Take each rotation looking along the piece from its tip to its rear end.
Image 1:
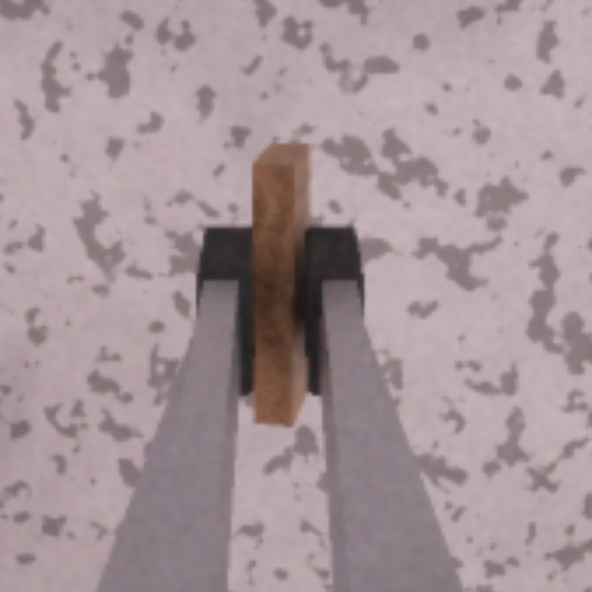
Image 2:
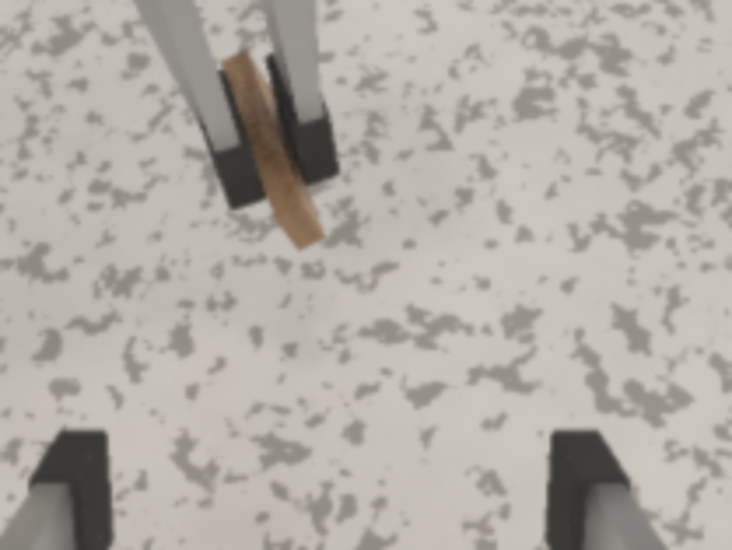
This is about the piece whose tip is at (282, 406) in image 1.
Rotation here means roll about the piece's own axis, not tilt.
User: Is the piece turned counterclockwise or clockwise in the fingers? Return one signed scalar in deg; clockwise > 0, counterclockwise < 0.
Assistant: -12
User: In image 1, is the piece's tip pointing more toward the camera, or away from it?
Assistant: Away
